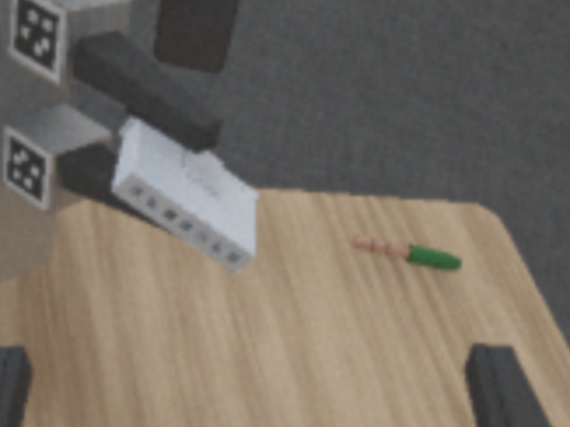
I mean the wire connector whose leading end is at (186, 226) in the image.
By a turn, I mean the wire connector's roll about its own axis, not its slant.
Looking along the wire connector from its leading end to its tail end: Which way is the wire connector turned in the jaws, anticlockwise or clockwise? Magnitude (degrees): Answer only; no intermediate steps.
Clockwise, 26°
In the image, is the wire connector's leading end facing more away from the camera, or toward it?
Toward
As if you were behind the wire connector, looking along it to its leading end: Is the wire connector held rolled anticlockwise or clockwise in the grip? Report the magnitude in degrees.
Anticlockwise, 26°
